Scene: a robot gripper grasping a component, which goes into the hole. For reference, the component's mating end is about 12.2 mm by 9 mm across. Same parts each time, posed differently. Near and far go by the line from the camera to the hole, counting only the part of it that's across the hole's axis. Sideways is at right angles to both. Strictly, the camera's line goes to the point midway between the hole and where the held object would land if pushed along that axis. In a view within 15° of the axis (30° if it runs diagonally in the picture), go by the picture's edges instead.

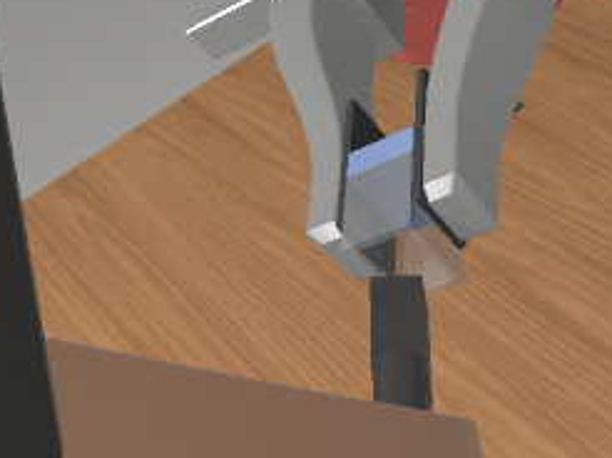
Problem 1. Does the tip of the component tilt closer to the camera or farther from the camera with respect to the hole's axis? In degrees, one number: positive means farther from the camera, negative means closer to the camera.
-6
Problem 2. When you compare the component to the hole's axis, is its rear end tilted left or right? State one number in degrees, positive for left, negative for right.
-4
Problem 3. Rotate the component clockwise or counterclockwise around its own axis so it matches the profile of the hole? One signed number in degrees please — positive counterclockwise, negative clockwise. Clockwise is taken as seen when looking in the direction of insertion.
29
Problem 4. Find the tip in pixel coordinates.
(400, 293)

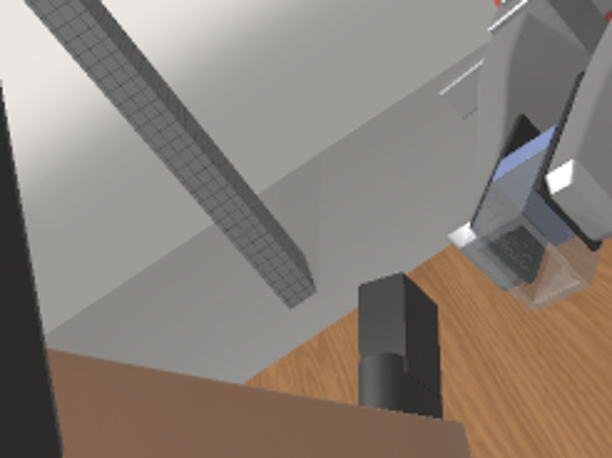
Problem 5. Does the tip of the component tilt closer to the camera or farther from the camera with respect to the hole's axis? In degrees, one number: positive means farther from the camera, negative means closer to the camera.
-4
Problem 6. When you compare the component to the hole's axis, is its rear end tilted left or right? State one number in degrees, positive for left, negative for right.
-22
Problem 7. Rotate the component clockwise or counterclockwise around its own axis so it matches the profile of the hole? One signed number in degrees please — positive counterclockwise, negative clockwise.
22
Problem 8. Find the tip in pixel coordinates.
(399, 293)

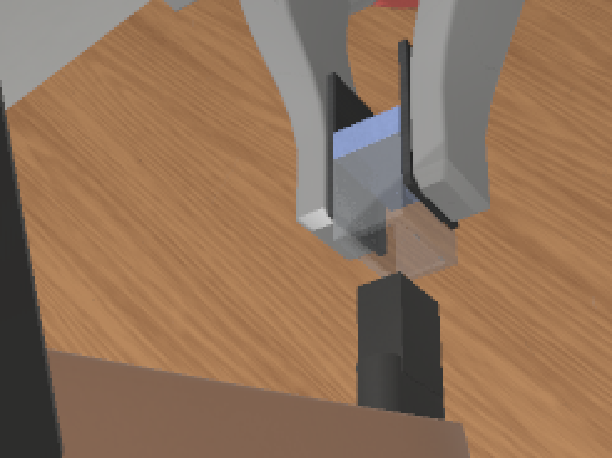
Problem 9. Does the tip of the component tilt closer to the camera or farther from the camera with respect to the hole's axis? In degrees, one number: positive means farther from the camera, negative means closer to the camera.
0
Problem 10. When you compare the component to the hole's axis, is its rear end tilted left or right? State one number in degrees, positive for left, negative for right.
0
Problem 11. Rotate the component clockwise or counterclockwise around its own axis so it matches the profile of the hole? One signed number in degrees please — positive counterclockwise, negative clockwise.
0
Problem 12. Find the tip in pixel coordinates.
(399, 293)

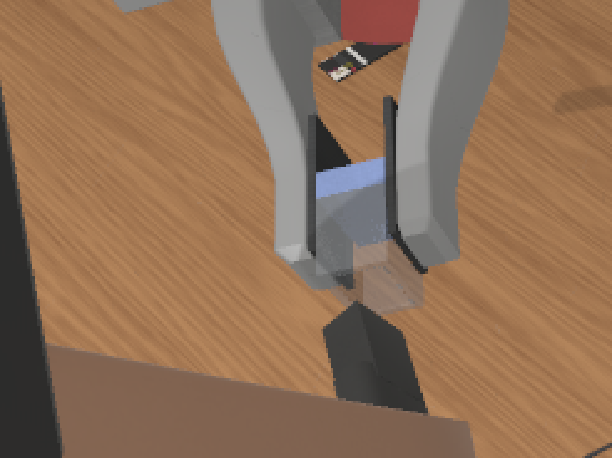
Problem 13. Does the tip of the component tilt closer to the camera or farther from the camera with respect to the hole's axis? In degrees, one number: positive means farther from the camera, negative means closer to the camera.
18
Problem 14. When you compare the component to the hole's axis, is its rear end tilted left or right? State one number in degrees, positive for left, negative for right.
-10
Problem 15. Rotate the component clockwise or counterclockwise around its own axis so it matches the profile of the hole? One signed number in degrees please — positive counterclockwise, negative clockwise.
-16
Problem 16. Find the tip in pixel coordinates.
(362, 328)

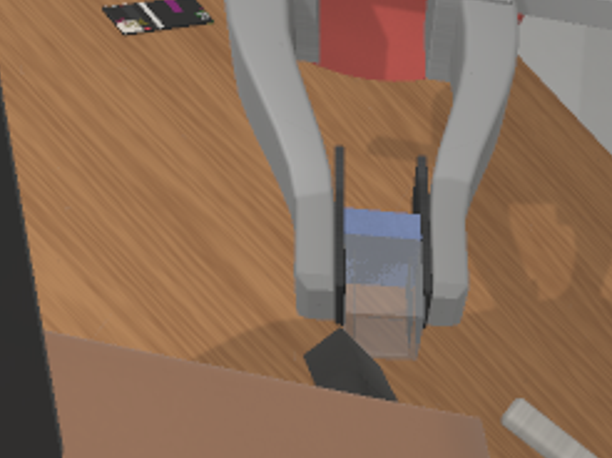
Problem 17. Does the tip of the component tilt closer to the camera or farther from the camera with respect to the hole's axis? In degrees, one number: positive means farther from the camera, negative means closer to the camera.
30
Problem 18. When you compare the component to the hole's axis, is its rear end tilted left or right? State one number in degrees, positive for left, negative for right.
-14
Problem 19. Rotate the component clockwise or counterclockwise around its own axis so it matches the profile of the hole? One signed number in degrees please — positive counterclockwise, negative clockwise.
-36
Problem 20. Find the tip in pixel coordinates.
(341, 359)

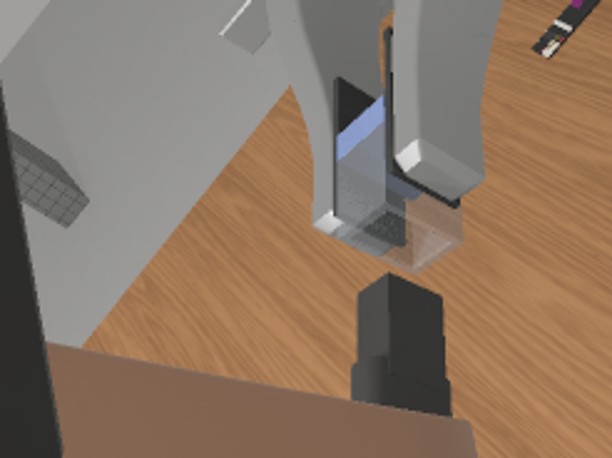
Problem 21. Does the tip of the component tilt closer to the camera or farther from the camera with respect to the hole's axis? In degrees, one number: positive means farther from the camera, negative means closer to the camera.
0
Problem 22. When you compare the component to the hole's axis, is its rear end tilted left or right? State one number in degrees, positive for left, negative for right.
0
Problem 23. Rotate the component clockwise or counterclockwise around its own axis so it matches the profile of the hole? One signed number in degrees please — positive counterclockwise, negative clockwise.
0
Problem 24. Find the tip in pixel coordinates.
(400, 293)

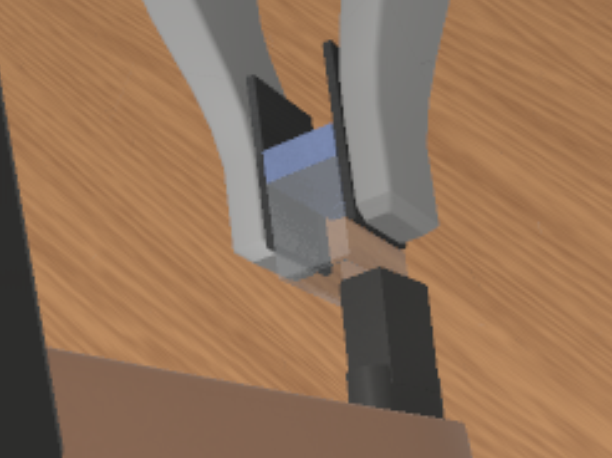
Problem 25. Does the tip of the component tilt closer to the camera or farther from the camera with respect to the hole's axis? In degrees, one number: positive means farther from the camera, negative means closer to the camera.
-3
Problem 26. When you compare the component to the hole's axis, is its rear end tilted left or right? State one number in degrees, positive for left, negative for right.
2
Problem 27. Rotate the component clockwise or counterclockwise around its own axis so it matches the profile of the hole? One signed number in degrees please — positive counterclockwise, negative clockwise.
-7
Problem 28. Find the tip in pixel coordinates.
(384, 282)

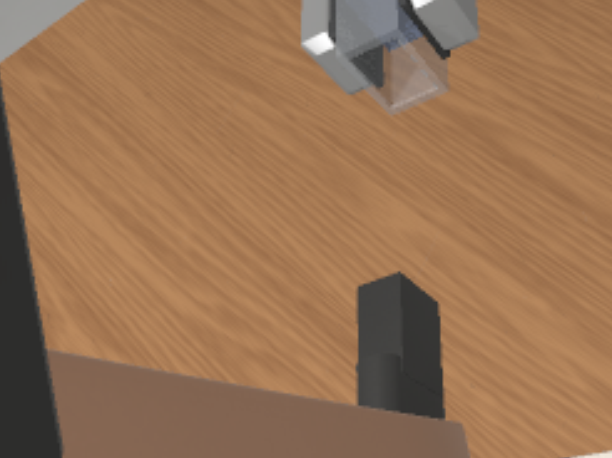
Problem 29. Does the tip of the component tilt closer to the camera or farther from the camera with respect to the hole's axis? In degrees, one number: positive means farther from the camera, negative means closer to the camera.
0
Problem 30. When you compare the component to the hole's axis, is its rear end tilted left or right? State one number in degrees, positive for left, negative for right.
0
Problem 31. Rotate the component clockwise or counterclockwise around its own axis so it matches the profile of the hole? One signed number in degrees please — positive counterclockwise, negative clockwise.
0
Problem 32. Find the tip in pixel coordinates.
(399, 293)
